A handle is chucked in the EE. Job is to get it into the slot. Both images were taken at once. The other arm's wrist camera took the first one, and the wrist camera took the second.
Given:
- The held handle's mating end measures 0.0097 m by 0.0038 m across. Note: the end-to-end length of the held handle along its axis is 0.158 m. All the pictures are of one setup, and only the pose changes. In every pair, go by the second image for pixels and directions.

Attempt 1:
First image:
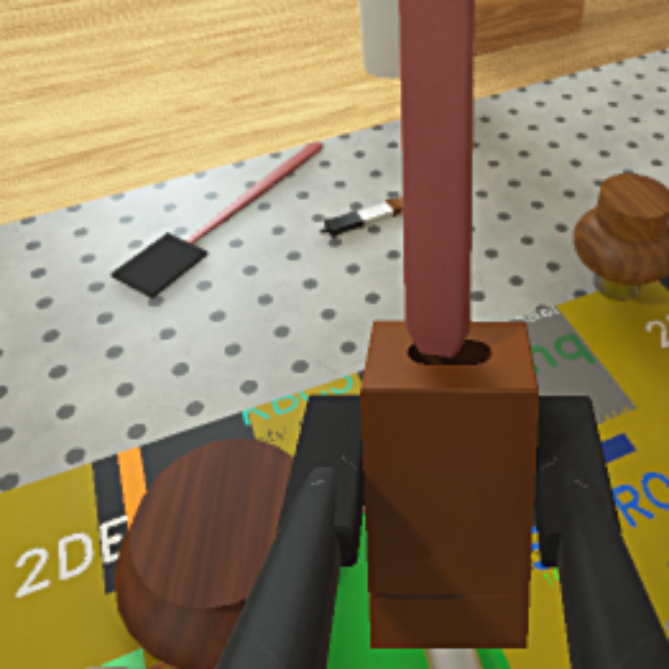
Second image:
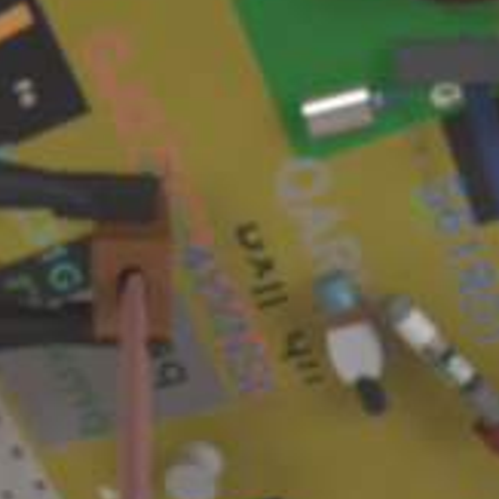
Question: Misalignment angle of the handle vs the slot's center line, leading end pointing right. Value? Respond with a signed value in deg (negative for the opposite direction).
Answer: 0.0
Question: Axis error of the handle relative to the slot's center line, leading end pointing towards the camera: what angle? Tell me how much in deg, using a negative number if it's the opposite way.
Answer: 0.0
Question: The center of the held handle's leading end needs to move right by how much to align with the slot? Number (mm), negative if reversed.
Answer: 0.0

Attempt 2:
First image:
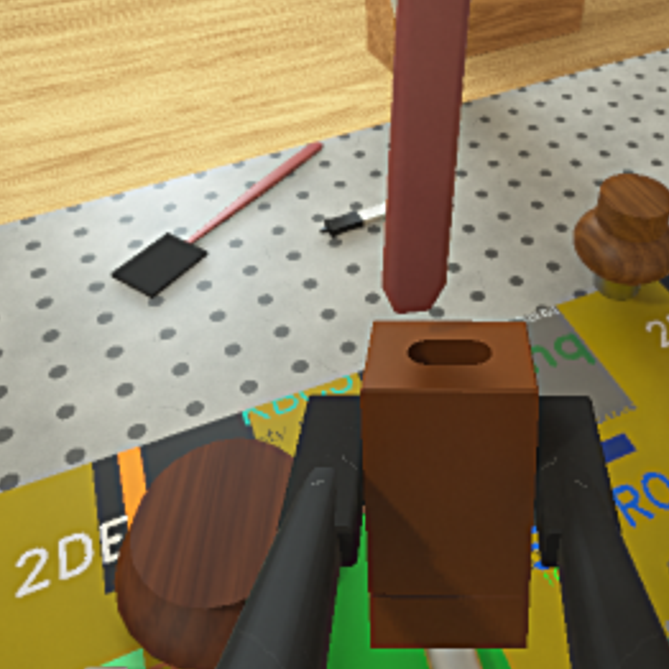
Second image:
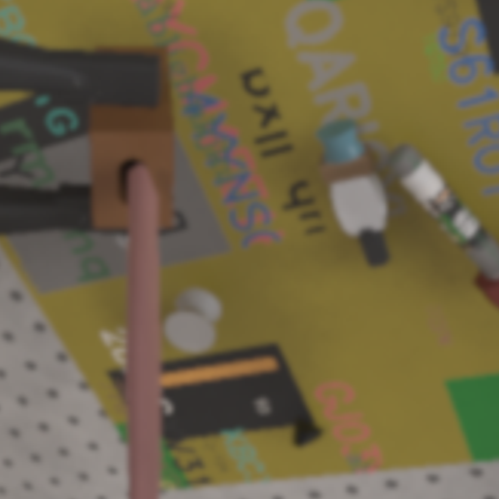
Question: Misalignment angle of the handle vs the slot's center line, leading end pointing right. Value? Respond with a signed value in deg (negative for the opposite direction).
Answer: 0.8
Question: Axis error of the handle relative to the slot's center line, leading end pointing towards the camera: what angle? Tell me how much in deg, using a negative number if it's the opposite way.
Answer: 4.3
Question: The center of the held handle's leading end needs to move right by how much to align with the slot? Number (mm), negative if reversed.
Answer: -2.3

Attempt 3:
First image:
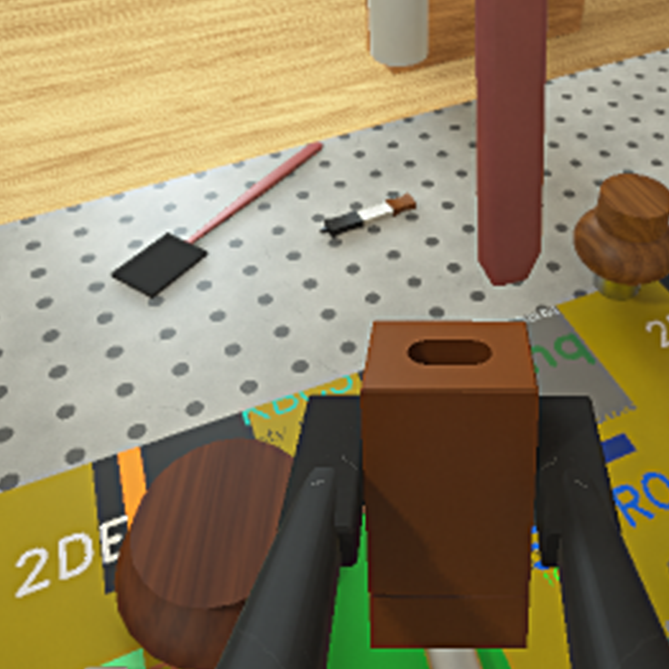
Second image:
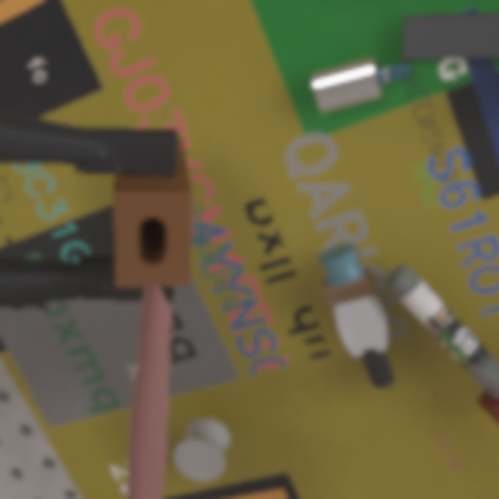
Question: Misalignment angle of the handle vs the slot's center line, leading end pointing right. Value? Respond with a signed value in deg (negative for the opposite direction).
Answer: 3.1
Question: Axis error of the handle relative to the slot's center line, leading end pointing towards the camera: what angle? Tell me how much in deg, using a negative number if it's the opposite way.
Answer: -1.7
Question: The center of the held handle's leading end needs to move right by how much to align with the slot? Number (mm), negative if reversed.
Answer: -0.5

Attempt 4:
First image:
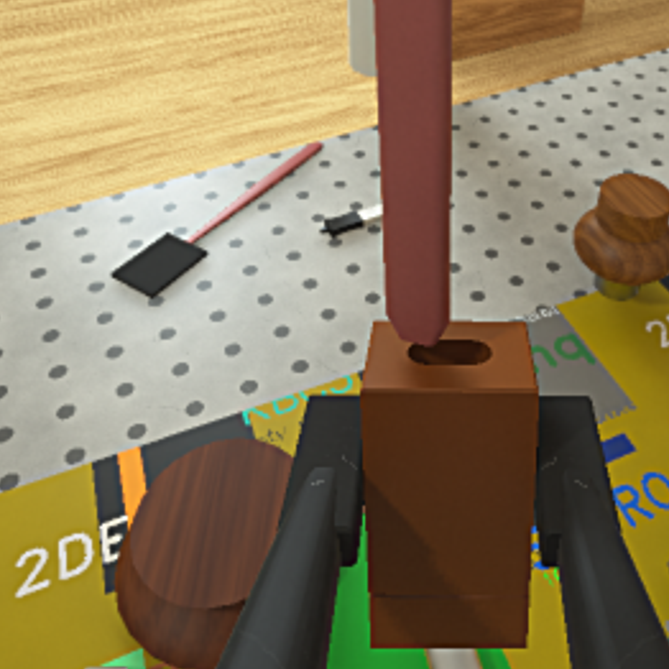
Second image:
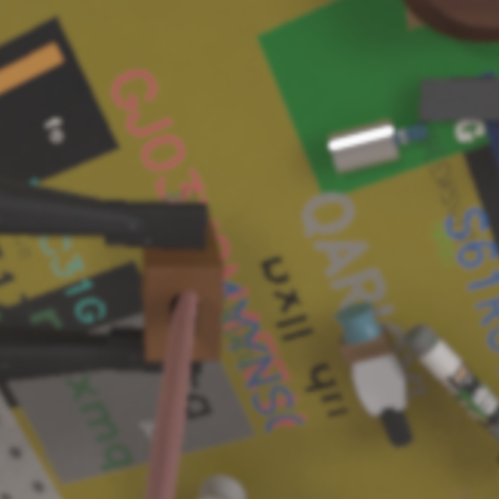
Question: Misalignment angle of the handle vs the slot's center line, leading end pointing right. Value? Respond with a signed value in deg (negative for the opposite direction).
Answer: 6.1
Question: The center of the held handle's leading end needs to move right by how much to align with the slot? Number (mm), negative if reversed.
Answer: -0.7
